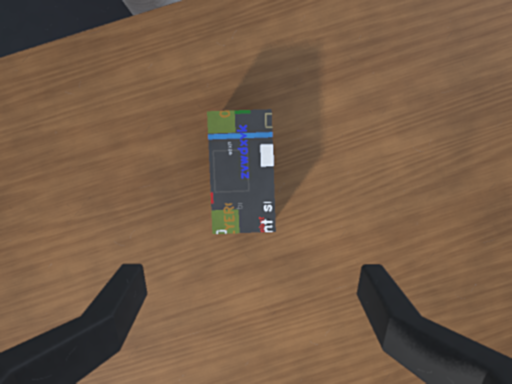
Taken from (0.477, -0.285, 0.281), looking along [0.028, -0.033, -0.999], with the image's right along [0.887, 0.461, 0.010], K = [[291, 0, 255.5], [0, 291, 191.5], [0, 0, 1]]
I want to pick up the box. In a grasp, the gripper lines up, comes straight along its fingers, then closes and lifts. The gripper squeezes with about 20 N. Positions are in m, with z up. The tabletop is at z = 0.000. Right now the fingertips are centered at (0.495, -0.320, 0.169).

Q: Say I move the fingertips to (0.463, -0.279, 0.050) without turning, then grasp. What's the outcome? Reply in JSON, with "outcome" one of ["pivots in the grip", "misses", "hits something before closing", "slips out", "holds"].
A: {"outcome": "misses"}

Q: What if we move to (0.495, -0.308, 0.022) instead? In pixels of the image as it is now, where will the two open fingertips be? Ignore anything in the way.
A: (212, 211) and (305, 211)

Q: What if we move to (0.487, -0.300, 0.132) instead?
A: (176, 214) and (337, 214)
